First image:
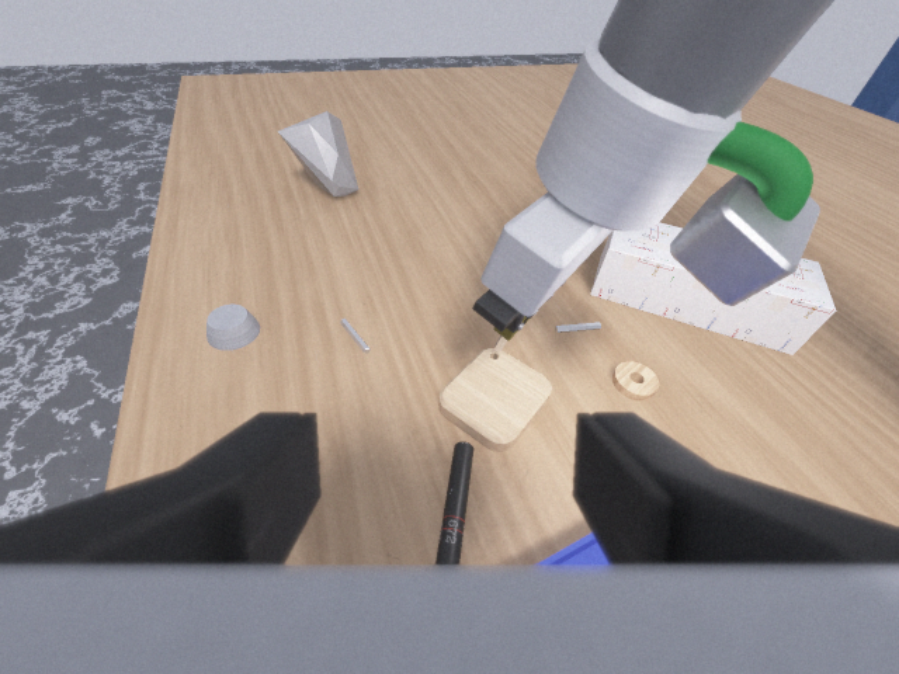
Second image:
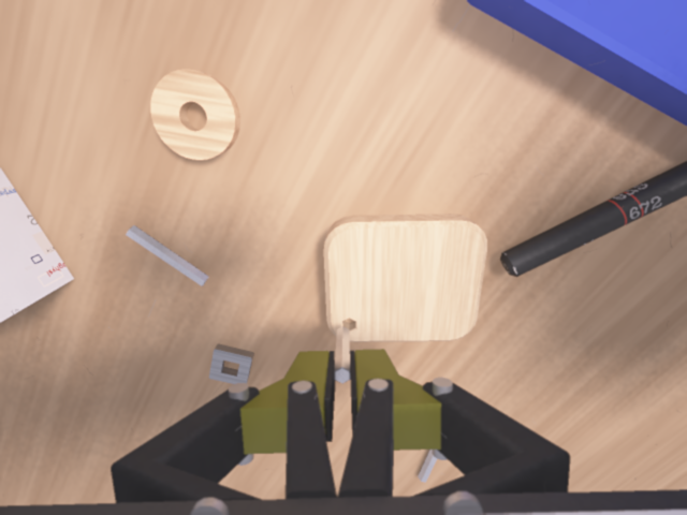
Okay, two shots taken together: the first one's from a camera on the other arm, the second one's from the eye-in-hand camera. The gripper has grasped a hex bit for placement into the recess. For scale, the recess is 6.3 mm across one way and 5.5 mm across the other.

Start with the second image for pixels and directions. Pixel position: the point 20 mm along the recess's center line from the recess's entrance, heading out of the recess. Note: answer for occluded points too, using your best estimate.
(349, 356)

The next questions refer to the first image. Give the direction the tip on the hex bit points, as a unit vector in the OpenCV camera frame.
[-0.24, 0.56, 0.80]

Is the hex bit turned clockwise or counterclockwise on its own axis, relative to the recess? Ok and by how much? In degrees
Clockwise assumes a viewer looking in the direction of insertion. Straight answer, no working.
1° counterclockwise

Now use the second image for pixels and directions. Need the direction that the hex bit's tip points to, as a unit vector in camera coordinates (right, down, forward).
[0.01, -0.15, 0.99]

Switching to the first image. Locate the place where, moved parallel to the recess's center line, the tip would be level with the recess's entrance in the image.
(496, 353)

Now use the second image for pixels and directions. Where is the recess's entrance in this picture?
(349, 325)

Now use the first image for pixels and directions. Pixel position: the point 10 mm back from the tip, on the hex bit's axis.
(502, 340)

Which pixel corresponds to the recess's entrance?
(494, 355)

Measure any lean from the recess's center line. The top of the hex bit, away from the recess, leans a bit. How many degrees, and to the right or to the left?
12° to the right

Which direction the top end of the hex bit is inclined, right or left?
It is inclined to the right.

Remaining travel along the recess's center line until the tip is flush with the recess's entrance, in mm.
5.0 mm

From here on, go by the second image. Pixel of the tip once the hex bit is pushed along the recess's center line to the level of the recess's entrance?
(343, 325)

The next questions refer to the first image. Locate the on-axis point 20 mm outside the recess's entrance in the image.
(498, 334)

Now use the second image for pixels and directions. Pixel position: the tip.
(343, 332)

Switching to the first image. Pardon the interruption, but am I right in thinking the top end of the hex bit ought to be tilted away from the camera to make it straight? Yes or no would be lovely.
Yes

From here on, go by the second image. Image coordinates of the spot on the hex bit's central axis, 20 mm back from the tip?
(342, 353)

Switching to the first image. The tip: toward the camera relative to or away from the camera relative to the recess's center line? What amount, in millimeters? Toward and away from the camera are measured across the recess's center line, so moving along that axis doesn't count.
2.2 mm away

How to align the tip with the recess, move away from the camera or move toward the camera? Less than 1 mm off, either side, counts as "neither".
Toward

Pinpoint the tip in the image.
(497, 348)
